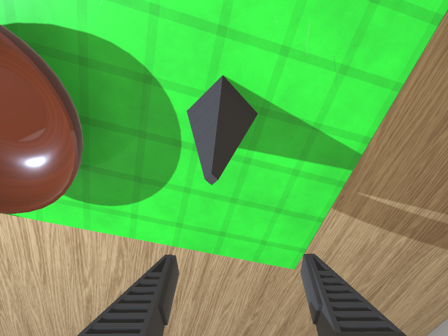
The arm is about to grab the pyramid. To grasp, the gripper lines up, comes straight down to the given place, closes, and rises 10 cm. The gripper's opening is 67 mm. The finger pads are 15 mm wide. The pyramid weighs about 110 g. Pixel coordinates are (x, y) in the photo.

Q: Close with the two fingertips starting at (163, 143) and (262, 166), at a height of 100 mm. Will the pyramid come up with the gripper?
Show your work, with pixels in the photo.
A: Way in: clear.
The fingers overlap it by 25 mm from their tips.
Width at the pads: 19 mm
Once gripped, the pads press on it about 15° from head-on.
Weight: about 110 g
Center of mass: (220, 124), 1 mm horizontally from the middle of where it's gripped
The pads can hold that.
Answer: Yes.
